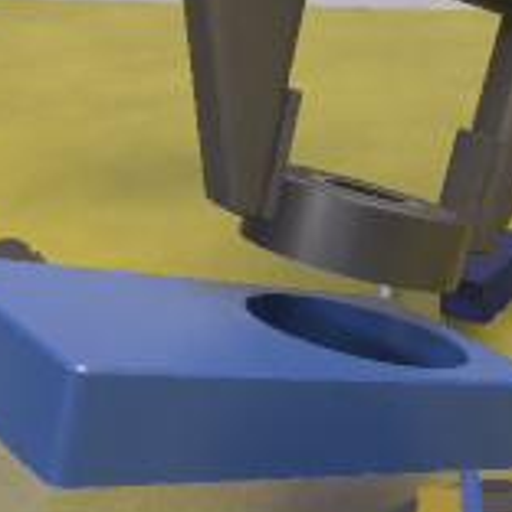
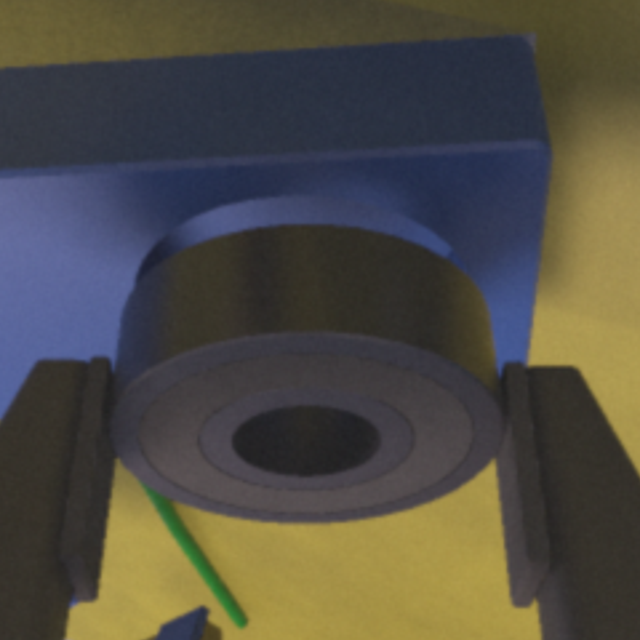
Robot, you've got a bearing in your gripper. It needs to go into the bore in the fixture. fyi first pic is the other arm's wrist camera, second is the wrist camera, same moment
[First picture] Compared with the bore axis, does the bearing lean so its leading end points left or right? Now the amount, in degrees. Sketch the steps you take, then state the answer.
Leading end at x=348, y=258
10 mm back along its center line: x=361, y=209
If it were straight, that would be at x=360, y=209
The difference has a component of 0.5 px right
At about 5.19 px/mm, that's 0.5 / 5.19 = 0.1 mm
Its tail end leans asin(0.1 / 10) = 1° that way, so its leading end points left
Answer: Left, 1°

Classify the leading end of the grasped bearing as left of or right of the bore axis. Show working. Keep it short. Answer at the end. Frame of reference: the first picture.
Leading end at x=348, y=258, bore at x=358, y=329
Gap along the axis ≈ 11.6 mm
Pushed straight in, it lands at x=334, y=314
Its miss has a component of 26.1 px left
Scale that way ≈ 5.13 px/mm
Offset = 26.1 / 5.13 = 5.1 mm
Answer: Left

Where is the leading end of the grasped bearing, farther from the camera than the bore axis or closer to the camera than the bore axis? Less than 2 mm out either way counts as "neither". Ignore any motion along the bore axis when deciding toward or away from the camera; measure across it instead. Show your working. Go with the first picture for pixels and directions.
The first picture: leading end at x=348, y=258, bore at x=358, y=329
The second picture: leading end at x=305, y=338, bore at x=302, y=303
Let g be the gap along the axis, d the offset away from the first picture's camera, and s the offset to the right in the first picture
s ≈ -5.1 mm
In the first picture it looks 13.0 mm out along the axis: 0.98 g + 0.21 d = 13.0
In the second picture it looks 4.1 mm out along the axis: 0.83 g - 0.46 d + 0.32 s = 4.1
Solving: g = 11.5 mm, d = 8.3 mm
Answer: Farther

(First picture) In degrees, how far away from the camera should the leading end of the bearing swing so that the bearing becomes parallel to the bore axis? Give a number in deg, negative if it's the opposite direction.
1
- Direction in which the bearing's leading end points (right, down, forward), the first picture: [-0.27, 0.92, 0.27]
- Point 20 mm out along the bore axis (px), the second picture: x=300, y=441
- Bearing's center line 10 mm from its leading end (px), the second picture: x=306, y=413
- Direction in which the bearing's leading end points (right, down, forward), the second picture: [-0.01, -0.76, 0.65]
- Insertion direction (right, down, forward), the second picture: [0.01, -0.76, 0.65]
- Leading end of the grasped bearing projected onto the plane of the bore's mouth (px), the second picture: x=306, y=260

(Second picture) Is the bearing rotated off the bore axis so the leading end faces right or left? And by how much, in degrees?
Left, 1°
